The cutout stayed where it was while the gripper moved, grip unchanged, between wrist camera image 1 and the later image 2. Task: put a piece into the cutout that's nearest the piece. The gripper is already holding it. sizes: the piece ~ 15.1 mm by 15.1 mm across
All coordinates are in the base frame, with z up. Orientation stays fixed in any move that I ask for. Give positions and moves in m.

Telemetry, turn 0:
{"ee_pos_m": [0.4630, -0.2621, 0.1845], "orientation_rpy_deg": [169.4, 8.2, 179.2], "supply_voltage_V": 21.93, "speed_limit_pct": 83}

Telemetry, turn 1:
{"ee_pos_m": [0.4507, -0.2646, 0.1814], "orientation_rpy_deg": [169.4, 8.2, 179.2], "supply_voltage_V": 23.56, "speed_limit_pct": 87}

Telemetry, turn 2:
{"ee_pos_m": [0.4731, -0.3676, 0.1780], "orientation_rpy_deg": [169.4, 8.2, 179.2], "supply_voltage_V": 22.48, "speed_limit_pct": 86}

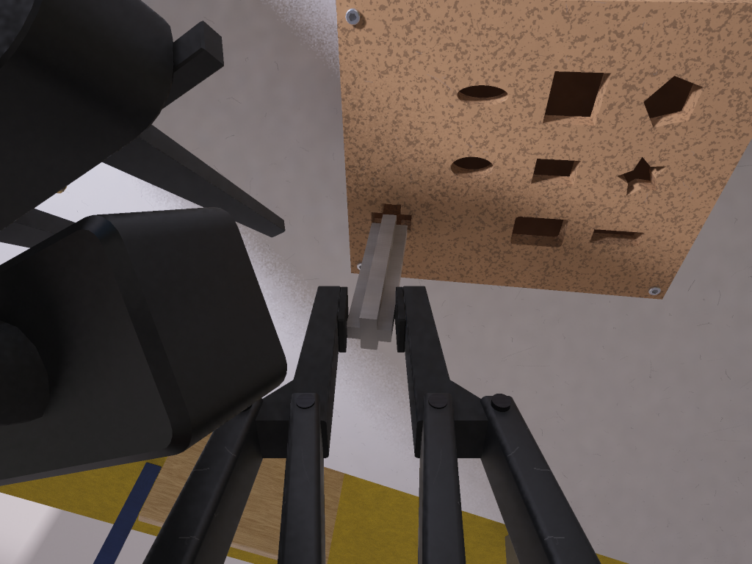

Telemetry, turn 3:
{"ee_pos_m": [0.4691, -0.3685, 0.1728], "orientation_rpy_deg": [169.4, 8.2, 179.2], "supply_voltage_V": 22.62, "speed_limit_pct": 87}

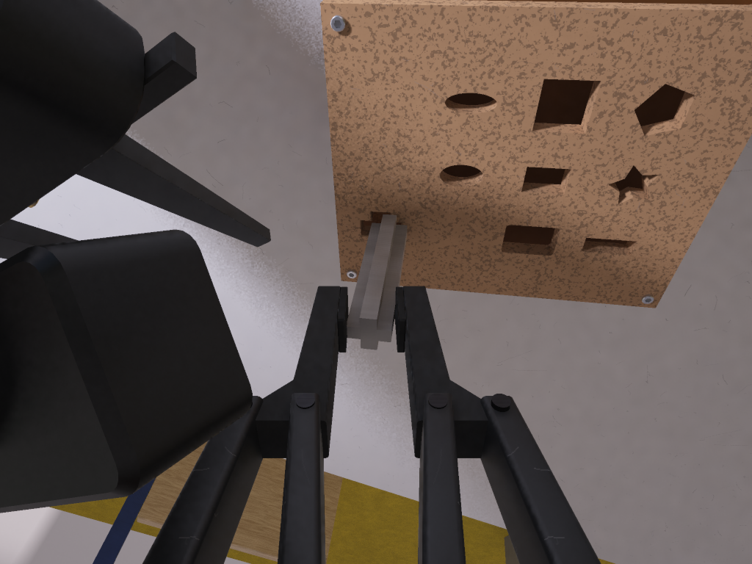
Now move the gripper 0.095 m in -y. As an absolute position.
[0.4691, -0.4635, 0.1728]

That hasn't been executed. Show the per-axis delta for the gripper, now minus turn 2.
[-0.0040, -0.0009, -0.0052]

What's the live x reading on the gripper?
0.4691 m
